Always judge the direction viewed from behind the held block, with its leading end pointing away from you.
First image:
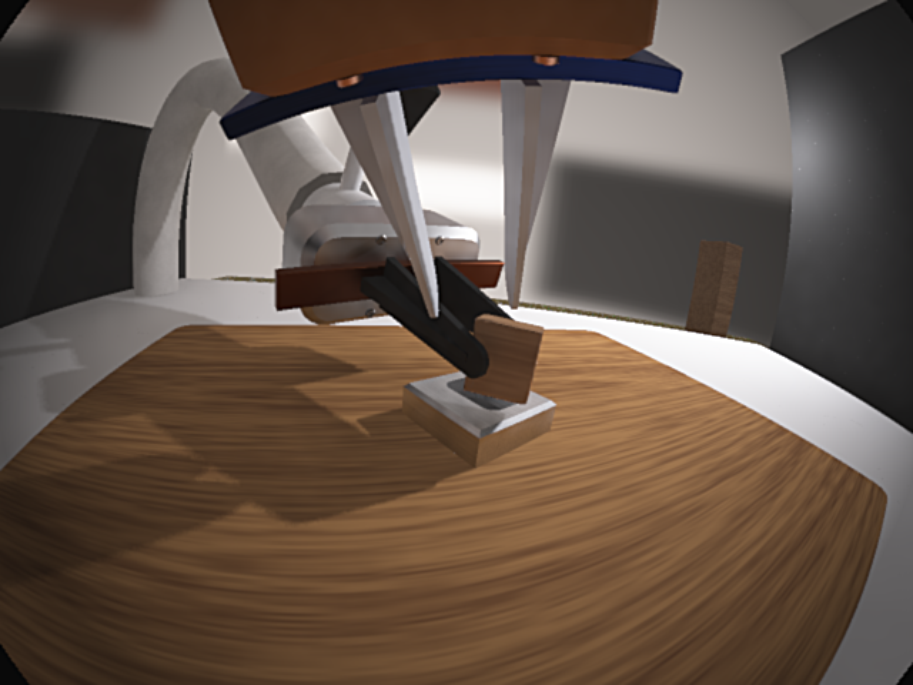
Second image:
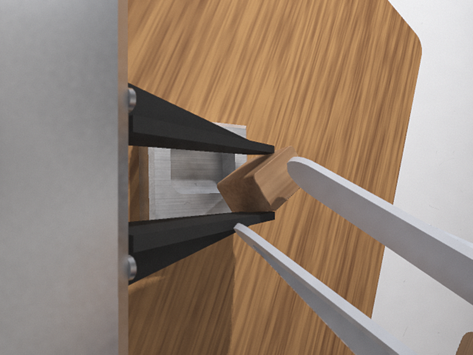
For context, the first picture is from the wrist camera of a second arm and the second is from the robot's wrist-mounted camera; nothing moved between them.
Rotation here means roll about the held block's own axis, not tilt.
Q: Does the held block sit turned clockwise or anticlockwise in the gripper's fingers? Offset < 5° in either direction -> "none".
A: anticlockwise
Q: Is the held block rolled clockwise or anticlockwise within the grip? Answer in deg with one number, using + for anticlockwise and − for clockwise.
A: 32
